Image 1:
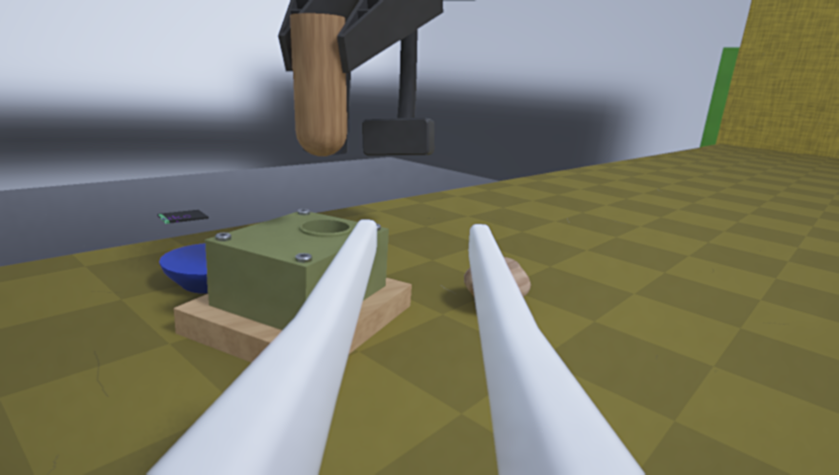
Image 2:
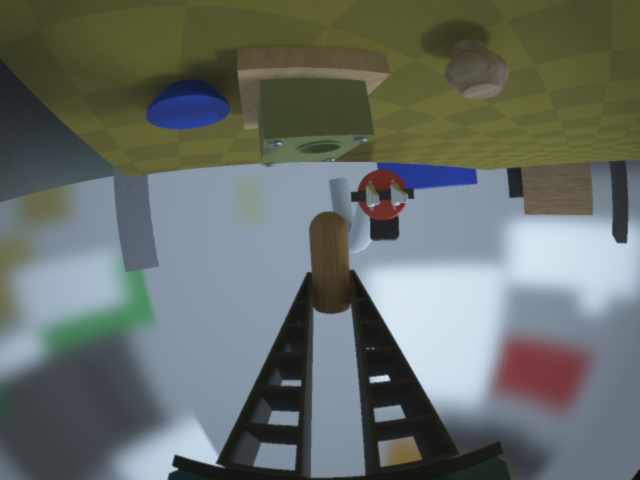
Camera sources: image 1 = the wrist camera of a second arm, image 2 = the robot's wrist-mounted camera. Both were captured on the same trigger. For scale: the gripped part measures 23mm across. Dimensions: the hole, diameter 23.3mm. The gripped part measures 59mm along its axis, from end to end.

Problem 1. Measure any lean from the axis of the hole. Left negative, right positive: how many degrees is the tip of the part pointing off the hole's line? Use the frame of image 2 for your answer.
2.8°
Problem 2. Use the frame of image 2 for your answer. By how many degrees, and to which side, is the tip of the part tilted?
2.8° to the right
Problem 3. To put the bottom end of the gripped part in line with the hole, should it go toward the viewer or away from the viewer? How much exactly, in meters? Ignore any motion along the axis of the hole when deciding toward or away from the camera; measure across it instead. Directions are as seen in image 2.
Toward, 0.0067 m
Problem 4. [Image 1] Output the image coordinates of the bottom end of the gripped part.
[322, 155]
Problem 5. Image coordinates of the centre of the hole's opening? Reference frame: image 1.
[326, 226]
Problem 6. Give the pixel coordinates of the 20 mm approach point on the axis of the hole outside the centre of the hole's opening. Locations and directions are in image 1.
[326, 186]
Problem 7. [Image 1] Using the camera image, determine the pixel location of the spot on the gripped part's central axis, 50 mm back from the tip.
[318, 40]
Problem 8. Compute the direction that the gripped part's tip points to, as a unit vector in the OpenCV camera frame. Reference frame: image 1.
[-0.02, 0.96, 0.29]
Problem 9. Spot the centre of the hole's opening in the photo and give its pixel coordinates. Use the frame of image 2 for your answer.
[320, 149]
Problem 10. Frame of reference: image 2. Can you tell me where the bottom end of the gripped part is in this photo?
[327, 211]
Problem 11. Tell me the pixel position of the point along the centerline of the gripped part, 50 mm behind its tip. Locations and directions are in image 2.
[331, 292]
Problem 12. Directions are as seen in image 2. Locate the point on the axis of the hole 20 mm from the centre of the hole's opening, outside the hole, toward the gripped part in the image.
[324, 183]
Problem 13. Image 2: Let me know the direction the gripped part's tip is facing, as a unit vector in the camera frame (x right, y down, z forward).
[-0.06, -0.99, -0.10]
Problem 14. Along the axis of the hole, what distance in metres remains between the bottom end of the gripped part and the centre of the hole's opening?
0.0359 m
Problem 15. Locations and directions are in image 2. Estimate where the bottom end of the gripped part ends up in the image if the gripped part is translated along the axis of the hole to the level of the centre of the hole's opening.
[320, 151]
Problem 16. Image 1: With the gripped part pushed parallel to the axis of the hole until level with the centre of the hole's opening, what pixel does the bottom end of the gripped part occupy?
[321, 229]
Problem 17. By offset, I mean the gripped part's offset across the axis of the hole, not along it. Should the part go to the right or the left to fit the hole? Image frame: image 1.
It should go to the right.
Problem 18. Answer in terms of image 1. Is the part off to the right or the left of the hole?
It's off to the left.
